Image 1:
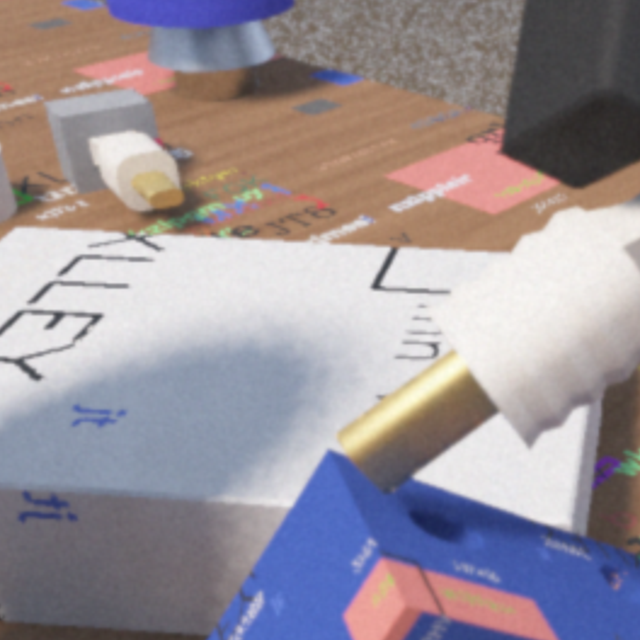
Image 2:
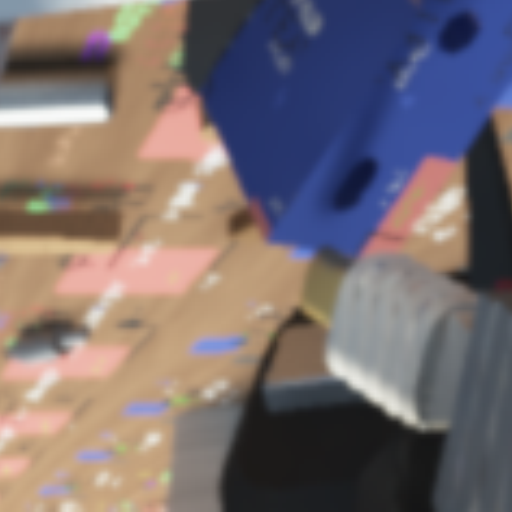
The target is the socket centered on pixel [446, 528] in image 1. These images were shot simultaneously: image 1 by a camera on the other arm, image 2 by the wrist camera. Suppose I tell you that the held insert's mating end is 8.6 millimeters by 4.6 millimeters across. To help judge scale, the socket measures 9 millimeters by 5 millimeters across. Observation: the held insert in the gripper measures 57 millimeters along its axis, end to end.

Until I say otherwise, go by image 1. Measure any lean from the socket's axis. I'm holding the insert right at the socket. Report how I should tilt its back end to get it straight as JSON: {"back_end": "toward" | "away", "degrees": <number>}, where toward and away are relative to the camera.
{"back_end": "toward", "degrees": 15.2}
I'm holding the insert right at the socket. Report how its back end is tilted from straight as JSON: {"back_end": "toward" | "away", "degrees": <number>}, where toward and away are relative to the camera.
{"back_end": "away", "degrees": 15.2}
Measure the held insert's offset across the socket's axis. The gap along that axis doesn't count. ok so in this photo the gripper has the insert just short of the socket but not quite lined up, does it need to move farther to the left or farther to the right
farther to the right
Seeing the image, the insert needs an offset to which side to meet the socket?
The right
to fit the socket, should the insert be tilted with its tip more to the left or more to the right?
right
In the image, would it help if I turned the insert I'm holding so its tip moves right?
Yes
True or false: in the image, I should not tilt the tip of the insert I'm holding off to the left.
True
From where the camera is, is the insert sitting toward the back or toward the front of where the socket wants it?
front
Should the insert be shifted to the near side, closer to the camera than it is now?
No
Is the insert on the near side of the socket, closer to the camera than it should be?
Yes
